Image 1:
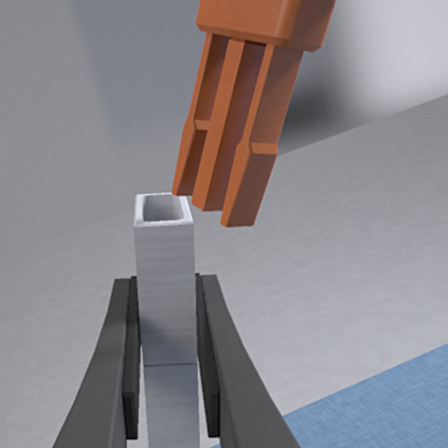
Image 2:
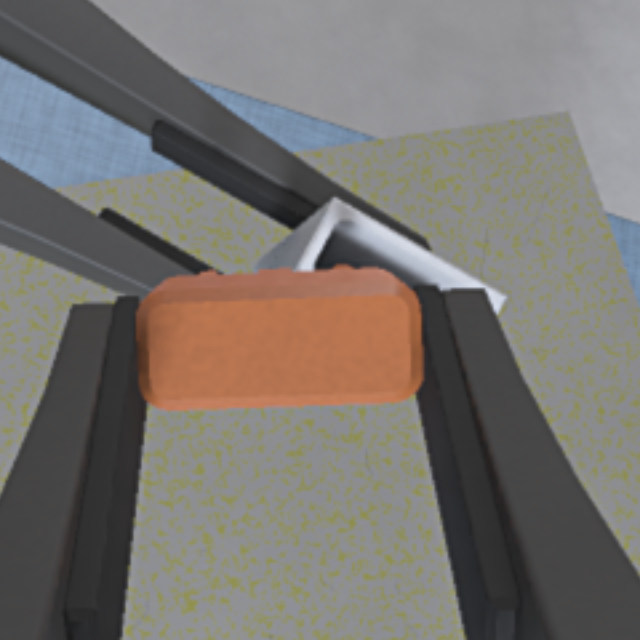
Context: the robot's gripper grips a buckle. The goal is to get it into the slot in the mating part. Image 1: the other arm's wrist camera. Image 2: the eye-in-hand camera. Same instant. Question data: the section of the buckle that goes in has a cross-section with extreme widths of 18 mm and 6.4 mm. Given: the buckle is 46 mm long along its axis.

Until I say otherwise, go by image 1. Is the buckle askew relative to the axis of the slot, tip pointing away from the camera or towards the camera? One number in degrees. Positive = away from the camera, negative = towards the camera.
+2
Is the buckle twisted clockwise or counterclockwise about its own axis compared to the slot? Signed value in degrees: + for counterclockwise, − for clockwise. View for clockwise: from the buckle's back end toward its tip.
+32
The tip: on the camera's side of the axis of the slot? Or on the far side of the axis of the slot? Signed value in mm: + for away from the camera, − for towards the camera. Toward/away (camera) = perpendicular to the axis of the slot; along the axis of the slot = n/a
-11.3
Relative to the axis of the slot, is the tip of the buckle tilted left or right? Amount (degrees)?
left, 14°
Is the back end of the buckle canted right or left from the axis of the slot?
right
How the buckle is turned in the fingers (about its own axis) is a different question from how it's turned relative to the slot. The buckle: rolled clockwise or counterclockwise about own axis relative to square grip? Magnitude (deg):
0°
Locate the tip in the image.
(210, 208)
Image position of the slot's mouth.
(161, 206)
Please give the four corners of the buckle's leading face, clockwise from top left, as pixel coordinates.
(170, 192), (197, 192), (254, 226), (225, 227)
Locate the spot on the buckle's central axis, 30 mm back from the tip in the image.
(255, 29)
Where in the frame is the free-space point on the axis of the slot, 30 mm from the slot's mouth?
(153, 48)
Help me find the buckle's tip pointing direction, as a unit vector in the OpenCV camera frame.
[-0.18, 0.91, 0.37]
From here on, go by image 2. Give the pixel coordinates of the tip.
(276, 298)
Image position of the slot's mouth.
(399, 287)
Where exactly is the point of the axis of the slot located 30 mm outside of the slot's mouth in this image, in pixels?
(484, 250)
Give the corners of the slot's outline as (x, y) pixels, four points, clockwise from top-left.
(340, 213), (491, 300), (459, 362), (307, 275)
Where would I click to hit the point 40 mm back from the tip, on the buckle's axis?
(278, 338)
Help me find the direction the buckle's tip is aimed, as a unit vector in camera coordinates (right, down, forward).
[0.07, -0.02, 1.00]
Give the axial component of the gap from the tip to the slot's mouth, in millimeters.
2.5 mm
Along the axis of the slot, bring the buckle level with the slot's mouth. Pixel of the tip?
(272, 300)
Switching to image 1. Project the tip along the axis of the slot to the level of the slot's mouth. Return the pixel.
(210, 221)
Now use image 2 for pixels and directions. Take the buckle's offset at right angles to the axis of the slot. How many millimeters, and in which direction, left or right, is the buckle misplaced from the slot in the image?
14.4 mm, left
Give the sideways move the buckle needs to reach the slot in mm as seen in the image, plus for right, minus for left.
+14.4 mm
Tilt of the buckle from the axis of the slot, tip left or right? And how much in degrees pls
right, 10°
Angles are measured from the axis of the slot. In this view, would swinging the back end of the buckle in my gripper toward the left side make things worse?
Yes
